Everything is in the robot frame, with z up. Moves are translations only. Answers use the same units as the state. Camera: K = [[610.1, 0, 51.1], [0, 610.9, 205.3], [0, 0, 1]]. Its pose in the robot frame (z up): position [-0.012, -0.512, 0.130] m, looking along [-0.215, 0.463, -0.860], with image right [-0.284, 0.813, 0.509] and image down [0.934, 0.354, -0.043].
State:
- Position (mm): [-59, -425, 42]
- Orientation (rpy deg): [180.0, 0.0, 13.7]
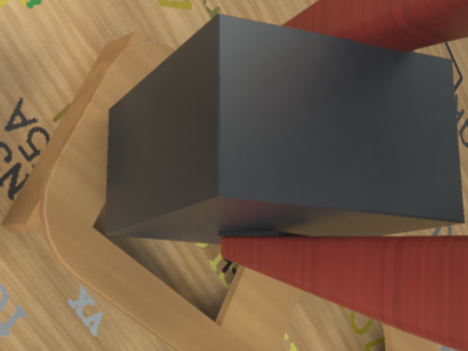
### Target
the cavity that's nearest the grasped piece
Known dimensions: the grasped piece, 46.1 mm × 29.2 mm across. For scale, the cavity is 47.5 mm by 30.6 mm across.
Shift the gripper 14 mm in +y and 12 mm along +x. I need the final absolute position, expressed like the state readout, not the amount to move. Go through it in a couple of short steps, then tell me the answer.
Now at [-59, -425, 42]
Move by [12, 14, 0]
x: -59 + 12 = -47
y: -425 + 14 = -411
z: 42 + 0 = 42
Final answer: [-47, -411, 42]
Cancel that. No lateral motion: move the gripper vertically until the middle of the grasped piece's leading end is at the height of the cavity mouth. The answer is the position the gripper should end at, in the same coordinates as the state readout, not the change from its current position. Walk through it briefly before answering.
Now at [-59, -425, 42]
Move by [0, 0, -9]
x: -59 + 0 = -59
y: -425 + 0 = -425
z: 42 - 9 = 33
Final answer: [-59, -425, 33]
